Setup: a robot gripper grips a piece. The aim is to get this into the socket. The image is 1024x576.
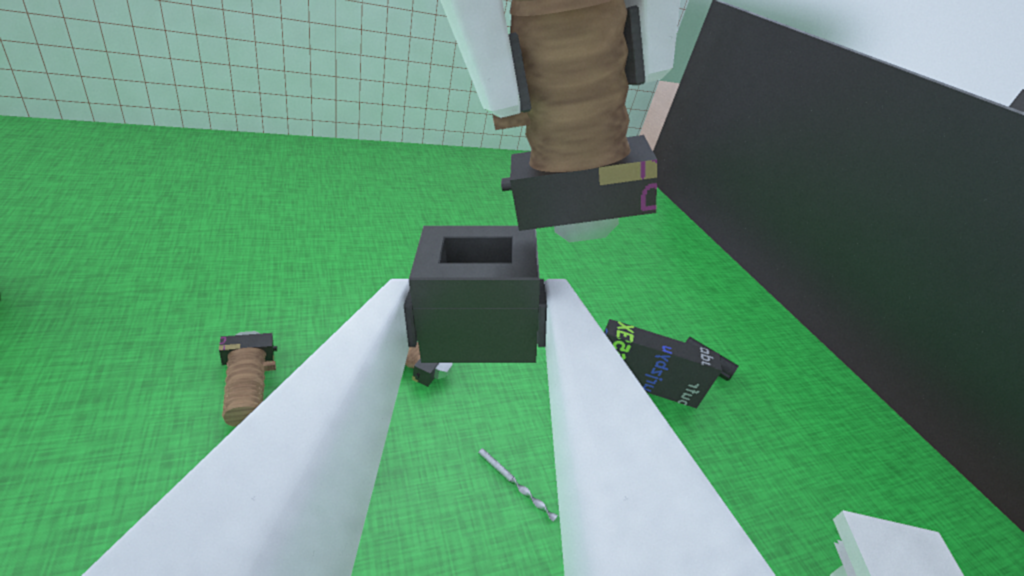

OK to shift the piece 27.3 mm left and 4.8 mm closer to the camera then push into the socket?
Not yet. Swing the piece's rear end 9 degrees right, pivoting on its tip. Then make that move, and slide it straight in.
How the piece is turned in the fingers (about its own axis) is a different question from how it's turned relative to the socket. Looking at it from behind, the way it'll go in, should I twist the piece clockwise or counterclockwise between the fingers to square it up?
counterclockwise
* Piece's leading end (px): (586, 234)
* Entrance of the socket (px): (476, 249)
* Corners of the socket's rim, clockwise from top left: (444, 237), (511, 237), (511, 262), (439, 262)
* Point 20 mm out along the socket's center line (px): (473, 174)
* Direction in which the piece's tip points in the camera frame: [0.16, 0.79, 0.59]
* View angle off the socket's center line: 57 degrees
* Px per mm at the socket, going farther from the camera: 2.2
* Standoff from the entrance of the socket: 2.2 mm
